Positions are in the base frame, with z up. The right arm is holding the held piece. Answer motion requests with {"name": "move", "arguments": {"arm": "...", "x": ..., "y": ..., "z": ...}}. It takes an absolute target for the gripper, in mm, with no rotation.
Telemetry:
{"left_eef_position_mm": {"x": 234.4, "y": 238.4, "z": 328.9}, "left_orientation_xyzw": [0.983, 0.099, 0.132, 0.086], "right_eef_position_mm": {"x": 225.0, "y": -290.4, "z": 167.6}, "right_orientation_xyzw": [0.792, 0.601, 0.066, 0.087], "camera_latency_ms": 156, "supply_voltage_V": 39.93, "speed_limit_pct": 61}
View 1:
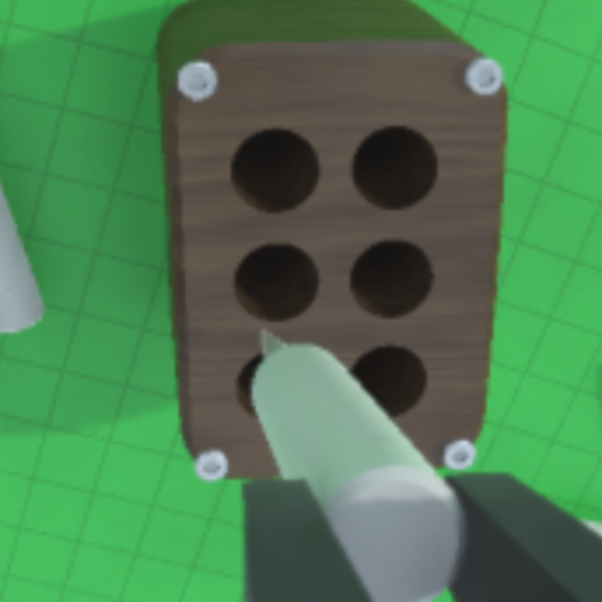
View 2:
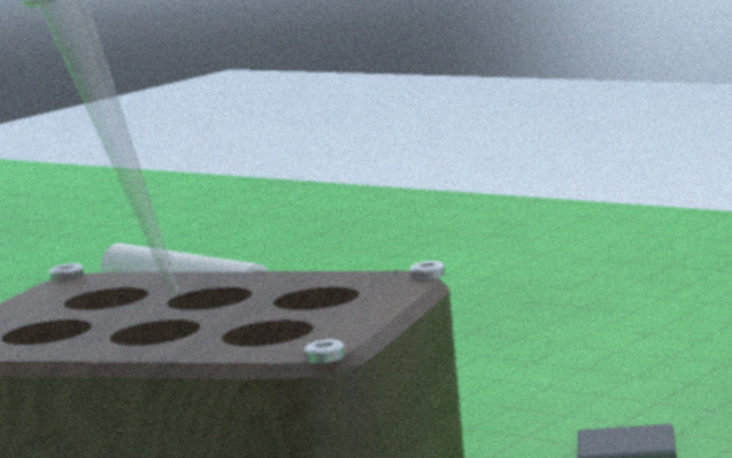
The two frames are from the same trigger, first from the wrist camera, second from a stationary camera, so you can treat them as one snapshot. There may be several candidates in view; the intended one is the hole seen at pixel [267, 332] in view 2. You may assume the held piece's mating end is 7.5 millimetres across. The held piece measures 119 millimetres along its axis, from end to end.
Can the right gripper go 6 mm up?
{"name": "move", "arguments": {"arm": "right", "x": 225.0, "y": -290.4, "z": 173.6}}
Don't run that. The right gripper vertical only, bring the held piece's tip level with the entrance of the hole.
{"name": "move", "arguments": {"arm": "right", "x": 225.0, "y": -290.4, "z": 160.0}}
